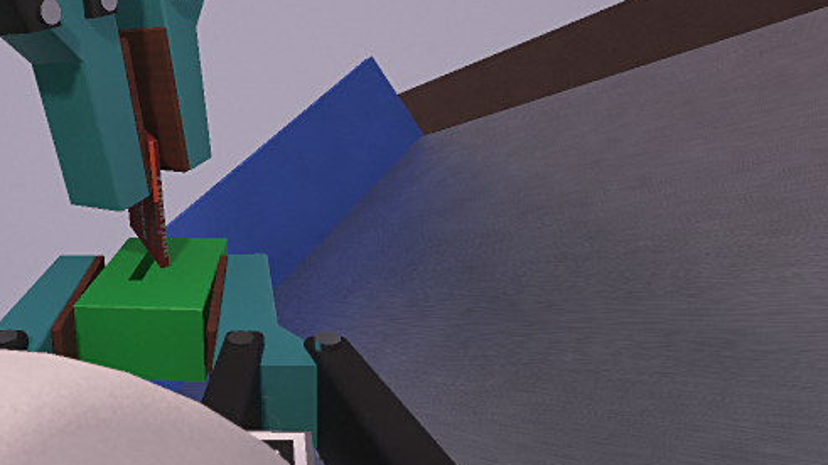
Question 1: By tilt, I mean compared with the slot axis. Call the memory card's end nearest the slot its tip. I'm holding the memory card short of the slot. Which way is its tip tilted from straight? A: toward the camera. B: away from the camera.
B
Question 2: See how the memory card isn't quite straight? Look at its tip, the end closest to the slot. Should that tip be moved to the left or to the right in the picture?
Left
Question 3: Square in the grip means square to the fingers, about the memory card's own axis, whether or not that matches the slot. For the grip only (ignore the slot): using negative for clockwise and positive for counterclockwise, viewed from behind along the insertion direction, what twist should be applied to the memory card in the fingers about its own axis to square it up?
32°
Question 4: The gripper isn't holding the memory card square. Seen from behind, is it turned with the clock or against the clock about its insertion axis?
It's turned with the clock.
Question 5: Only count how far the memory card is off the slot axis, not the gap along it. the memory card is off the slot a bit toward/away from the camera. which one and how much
away, 4.7 mm
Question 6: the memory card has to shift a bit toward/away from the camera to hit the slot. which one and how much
toward, 4.7 mm
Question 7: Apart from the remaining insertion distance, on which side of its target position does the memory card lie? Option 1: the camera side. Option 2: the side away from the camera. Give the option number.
2
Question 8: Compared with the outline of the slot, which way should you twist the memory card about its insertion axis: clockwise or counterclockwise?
Twist it clockwise.
